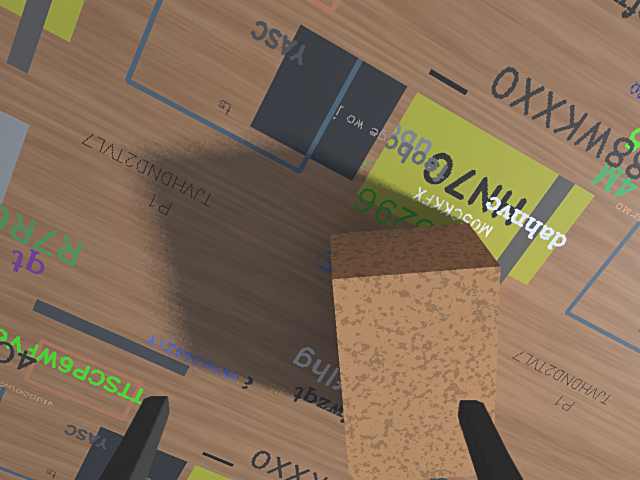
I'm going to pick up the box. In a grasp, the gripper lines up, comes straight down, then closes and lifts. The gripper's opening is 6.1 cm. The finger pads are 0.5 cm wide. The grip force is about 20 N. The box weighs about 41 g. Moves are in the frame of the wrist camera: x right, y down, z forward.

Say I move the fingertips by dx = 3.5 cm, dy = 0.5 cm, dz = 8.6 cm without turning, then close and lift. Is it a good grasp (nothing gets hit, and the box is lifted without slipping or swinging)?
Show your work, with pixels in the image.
Open fingertips: [330, 348] and [496, 350]
Their height above the table: 1.9 cm
Way in: clear.
The fingers overlap it by 1.9 cm from their tips.
Width at the pads: 5.1 cm
Once gripped, the pads press on it about 5° from head-on.
Weight: about 41 g
Center of mass: [409, 352], 0.2 cm horizontally from the middle of where it's gripped
The pads can hold that.
Answer: Yes

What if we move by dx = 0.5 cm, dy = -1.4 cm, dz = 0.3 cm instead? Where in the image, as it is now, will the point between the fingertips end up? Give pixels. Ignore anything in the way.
[337, 337]

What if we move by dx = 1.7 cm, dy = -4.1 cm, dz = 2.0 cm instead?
[384, 214]

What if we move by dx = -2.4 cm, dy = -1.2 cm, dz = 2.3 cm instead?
[220, 332]

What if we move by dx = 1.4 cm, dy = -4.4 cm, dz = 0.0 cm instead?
[381, 198]

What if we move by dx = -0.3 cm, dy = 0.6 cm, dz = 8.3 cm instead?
[308, 354]

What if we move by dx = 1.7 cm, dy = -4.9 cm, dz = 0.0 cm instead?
[395, 174]

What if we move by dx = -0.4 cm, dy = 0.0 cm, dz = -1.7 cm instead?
[291, 434]
